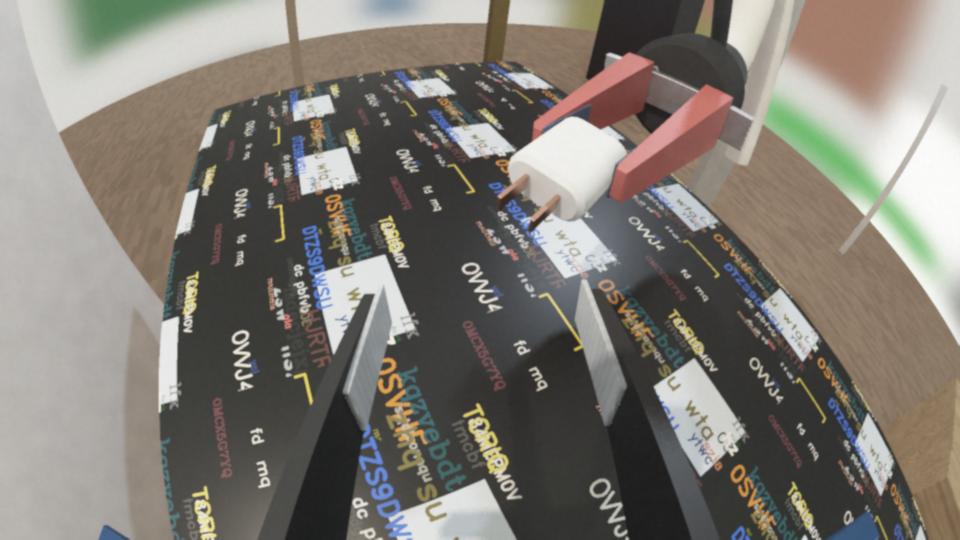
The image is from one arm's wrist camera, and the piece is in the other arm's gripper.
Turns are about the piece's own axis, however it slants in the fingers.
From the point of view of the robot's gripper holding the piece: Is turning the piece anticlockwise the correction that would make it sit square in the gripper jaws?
no
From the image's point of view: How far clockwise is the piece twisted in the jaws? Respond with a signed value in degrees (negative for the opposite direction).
9
